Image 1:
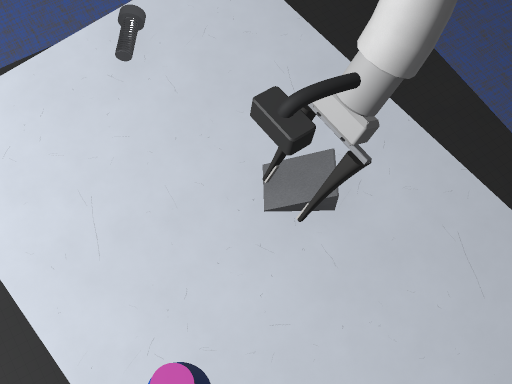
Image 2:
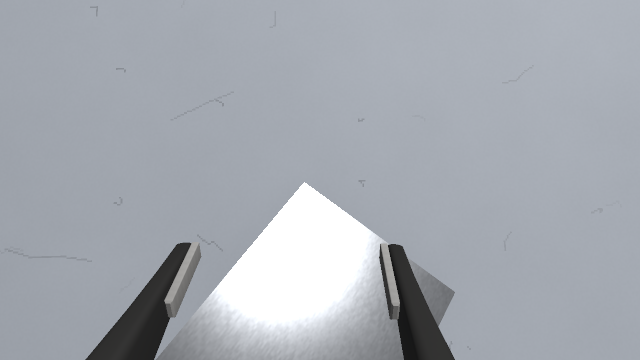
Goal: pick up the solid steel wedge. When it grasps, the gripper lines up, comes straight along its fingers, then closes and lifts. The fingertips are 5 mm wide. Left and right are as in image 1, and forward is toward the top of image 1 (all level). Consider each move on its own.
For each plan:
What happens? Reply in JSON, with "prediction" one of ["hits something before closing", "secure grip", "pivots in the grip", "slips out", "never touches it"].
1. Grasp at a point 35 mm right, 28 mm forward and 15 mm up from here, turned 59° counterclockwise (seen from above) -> {"prediction": "slips out"}
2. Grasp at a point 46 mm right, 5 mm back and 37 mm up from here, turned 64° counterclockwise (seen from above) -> {"prediction": "never touches it"}
